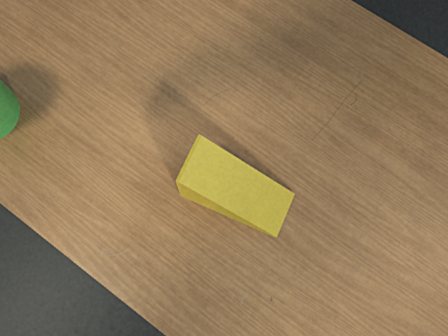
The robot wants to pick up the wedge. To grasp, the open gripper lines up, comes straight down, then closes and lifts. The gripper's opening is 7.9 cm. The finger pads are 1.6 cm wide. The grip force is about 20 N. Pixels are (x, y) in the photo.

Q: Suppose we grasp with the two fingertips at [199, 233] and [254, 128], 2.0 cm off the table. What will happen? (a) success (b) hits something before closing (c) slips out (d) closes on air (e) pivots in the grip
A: a
